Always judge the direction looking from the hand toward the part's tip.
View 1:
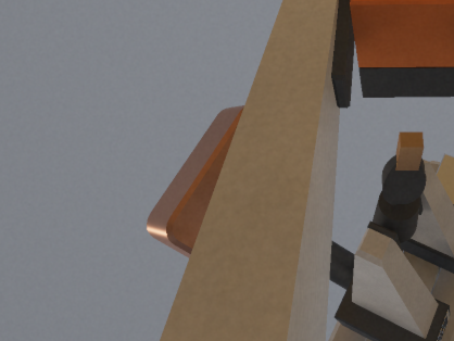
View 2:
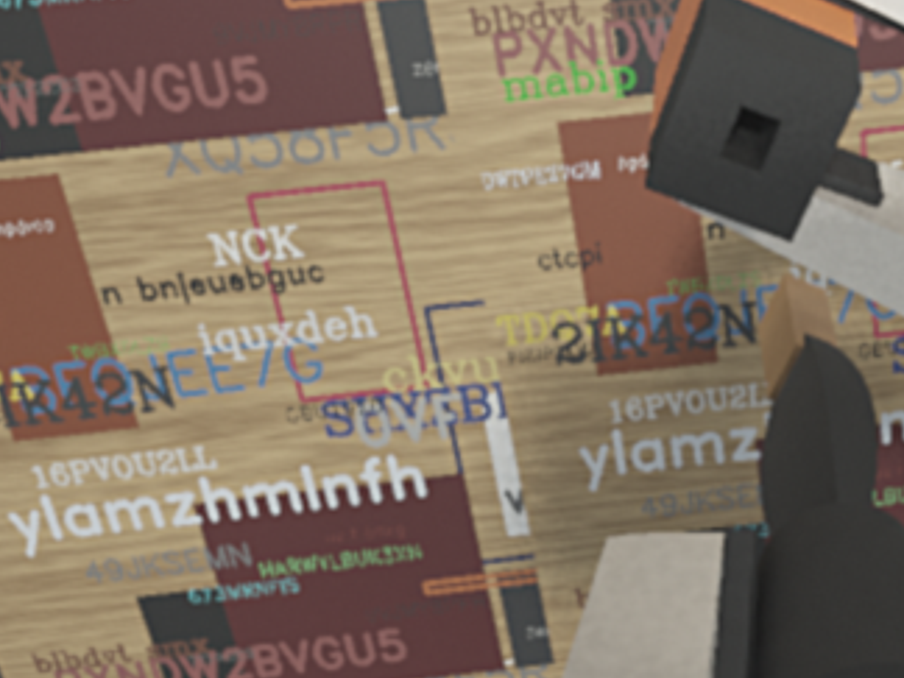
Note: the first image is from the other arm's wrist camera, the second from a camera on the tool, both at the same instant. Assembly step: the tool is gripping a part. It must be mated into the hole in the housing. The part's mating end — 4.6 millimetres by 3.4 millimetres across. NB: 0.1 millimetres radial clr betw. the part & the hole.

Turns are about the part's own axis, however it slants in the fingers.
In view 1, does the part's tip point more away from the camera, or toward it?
Toward
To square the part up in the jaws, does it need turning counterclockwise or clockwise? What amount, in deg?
27° counterclockwise
